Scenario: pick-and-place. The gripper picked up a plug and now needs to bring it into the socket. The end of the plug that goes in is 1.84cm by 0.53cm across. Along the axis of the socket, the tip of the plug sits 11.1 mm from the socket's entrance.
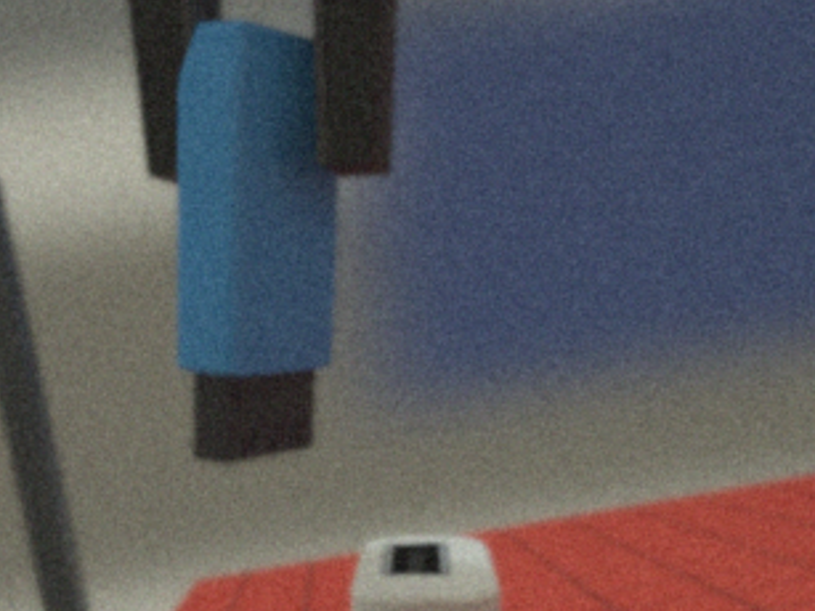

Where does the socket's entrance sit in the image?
[415, 558]
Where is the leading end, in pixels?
[255, 453]
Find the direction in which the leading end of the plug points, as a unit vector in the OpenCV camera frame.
[-0.04, 0.96, 0.29]
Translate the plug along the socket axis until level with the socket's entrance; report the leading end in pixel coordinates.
[258, 537]
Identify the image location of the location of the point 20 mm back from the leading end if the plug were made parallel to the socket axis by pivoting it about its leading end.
[248, 294]
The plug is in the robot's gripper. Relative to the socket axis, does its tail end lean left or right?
Right
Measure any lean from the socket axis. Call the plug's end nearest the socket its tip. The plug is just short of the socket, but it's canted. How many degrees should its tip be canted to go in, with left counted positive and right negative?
-4°
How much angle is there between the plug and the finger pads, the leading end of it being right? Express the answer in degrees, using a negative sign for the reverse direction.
-5
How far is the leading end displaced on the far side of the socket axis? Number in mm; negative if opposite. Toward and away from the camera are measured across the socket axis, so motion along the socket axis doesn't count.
18.0
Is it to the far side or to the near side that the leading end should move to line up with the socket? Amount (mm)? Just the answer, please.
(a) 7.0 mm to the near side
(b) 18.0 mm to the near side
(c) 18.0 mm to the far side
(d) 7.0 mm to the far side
b
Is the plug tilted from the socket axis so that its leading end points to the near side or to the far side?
Far side
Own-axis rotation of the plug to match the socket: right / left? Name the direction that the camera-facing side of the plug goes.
Right
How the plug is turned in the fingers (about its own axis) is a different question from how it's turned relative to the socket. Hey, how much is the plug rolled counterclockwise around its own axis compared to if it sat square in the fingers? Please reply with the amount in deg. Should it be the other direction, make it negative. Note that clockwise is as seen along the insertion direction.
-22
